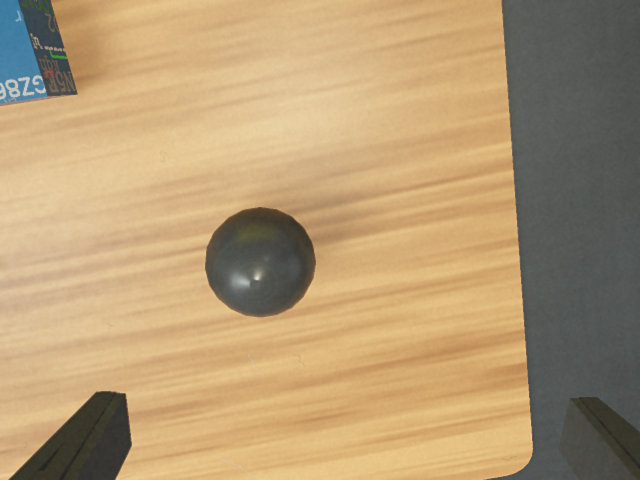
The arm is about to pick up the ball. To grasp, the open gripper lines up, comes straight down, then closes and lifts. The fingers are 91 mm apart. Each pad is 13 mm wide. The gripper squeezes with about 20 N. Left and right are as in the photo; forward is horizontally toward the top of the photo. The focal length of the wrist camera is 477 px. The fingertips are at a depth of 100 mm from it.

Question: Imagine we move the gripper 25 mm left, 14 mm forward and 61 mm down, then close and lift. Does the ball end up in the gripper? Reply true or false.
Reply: true

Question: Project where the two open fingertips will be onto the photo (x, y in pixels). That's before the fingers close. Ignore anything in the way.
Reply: (113, 253) and (399, 259)

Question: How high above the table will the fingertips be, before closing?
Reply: 12 mm
